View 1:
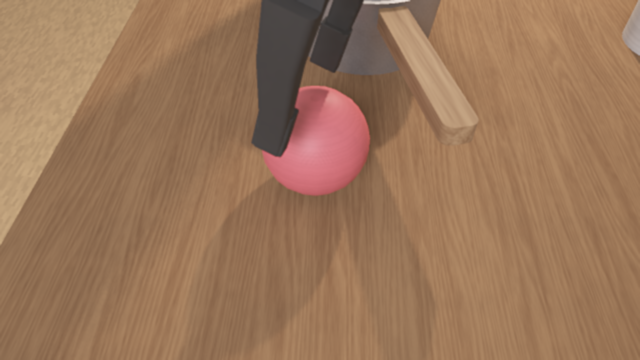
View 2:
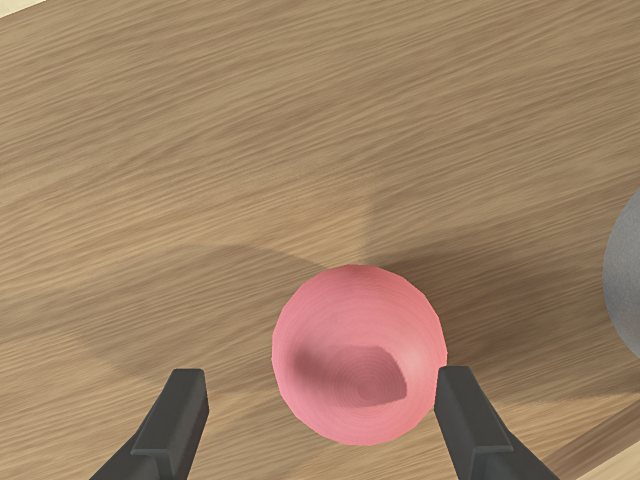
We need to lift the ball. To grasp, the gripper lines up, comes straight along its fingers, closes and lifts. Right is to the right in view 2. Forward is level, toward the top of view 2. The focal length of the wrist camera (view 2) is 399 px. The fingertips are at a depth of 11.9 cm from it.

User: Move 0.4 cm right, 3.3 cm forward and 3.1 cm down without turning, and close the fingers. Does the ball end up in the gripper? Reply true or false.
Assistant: false
